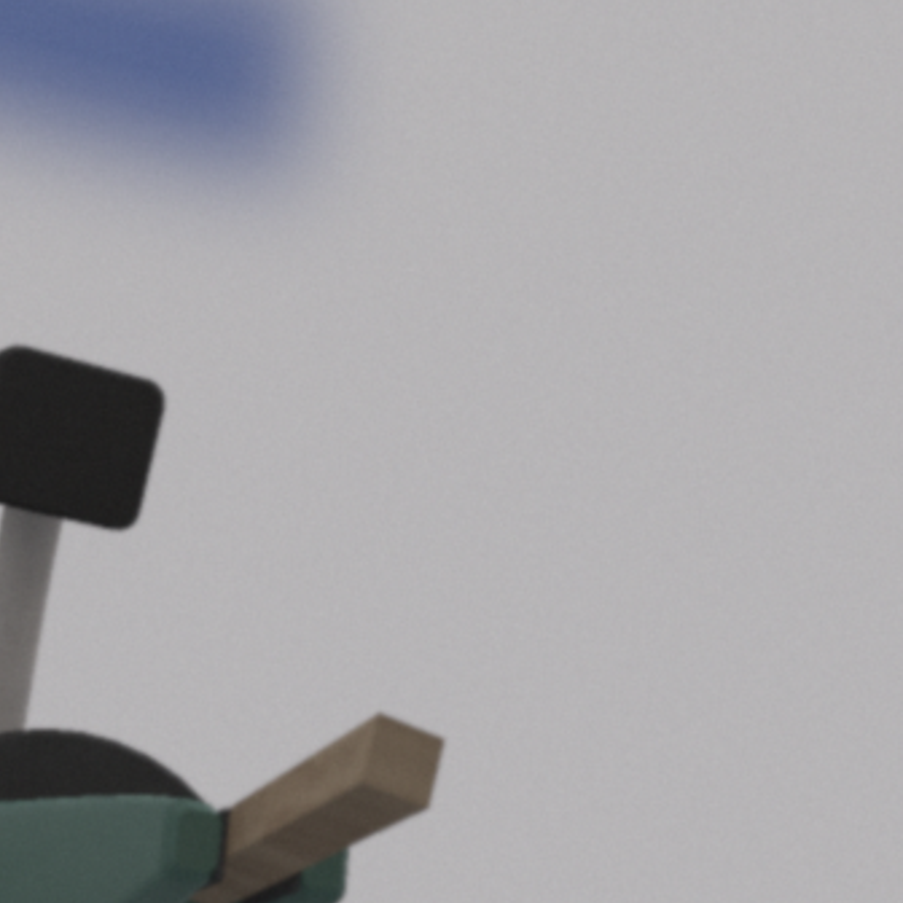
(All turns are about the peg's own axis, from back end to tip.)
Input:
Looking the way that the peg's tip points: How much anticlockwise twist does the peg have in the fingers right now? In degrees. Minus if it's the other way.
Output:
+11
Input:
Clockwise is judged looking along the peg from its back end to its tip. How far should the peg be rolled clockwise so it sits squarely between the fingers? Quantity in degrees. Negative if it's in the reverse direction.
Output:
+11
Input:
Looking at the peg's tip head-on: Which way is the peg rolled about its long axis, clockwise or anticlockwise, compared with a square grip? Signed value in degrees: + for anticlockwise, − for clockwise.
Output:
-11
